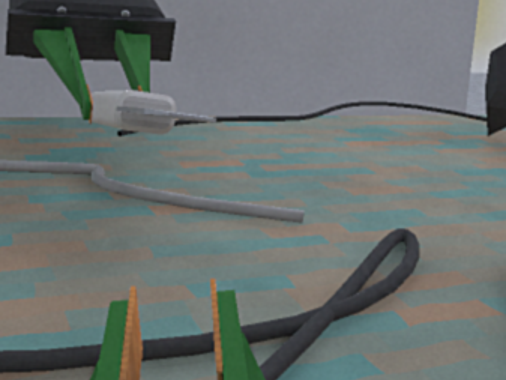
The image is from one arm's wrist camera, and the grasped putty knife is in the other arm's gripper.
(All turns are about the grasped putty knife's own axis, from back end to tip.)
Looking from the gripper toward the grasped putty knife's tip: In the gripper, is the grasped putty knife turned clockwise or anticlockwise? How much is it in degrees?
7 deg anticlockwise
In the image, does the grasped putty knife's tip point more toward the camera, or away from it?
Toward
